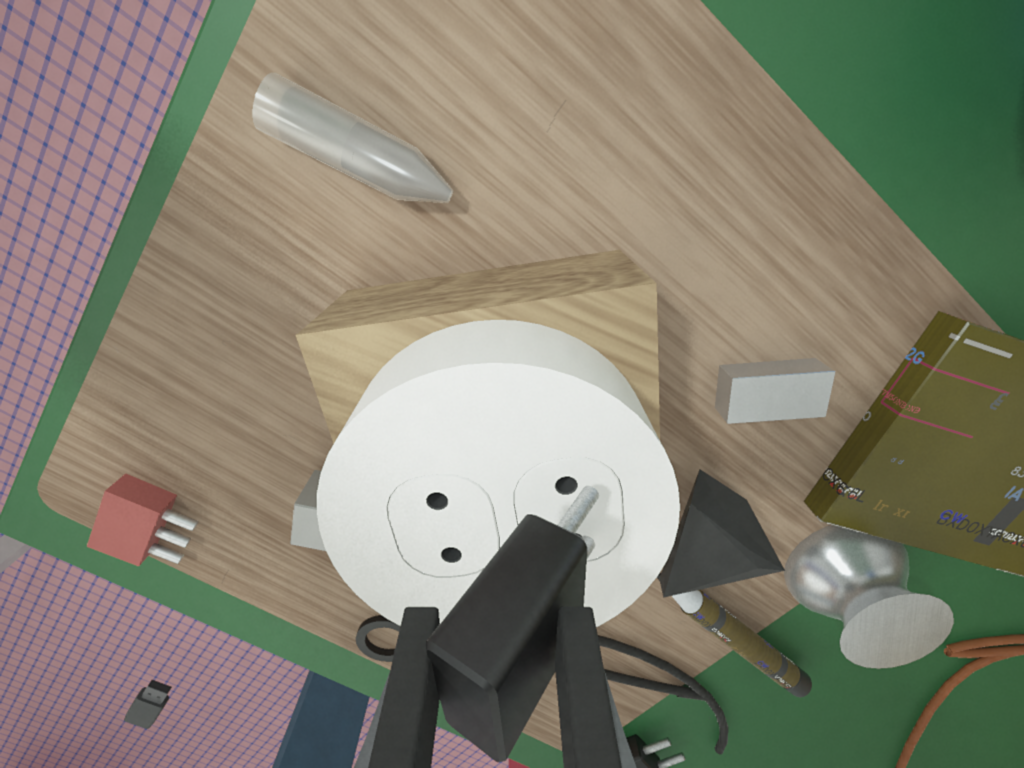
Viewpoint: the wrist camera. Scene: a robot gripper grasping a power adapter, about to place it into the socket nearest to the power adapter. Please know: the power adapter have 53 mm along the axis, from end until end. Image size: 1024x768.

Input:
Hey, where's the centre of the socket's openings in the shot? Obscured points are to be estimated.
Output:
(569,514)

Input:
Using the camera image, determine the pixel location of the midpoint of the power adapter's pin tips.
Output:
(590,516)

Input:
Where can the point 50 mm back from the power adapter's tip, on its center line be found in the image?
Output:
(473,695)

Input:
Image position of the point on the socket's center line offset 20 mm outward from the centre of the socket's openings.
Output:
(579,571)

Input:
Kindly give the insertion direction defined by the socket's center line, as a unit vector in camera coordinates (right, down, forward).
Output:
[0.00, -0.43, 0.91]

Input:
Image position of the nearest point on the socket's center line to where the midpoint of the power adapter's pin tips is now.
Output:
(571,525)

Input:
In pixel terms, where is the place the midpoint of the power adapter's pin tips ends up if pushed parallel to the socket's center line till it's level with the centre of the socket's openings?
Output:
(588,506)

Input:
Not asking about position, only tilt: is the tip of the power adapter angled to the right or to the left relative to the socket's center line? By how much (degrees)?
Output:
right, 35°

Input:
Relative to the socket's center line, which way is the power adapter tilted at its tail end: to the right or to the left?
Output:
left

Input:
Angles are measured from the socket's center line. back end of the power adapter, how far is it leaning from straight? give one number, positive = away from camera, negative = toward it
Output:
+3°

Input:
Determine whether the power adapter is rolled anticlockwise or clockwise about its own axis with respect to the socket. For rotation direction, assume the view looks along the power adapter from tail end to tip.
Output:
clockwise

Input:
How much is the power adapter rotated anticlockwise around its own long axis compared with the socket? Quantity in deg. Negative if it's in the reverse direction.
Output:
-8

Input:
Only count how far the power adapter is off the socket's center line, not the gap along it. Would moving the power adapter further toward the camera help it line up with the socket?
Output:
No

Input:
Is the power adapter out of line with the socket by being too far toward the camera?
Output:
Yes

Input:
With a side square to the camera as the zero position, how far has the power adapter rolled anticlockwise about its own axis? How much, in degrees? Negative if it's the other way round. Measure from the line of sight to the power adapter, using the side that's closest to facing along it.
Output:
18

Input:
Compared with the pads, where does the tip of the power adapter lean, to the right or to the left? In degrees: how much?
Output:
right, 34°
